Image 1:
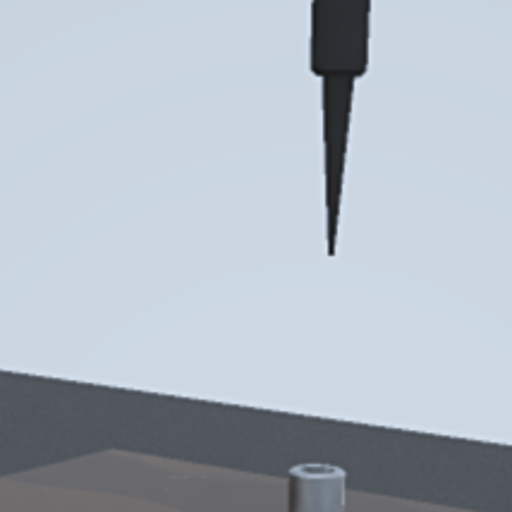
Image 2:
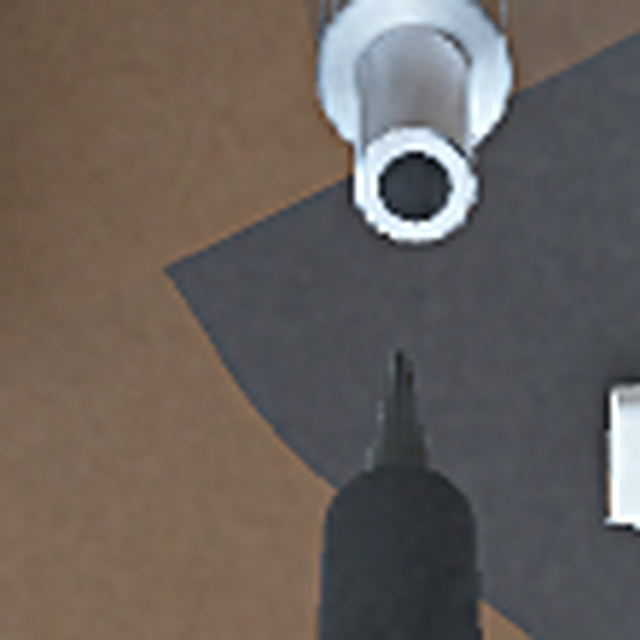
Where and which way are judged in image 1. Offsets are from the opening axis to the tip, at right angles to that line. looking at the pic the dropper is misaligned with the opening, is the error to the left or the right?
to the right
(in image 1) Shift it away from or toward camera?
Away
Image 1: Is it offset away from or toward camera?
Toward
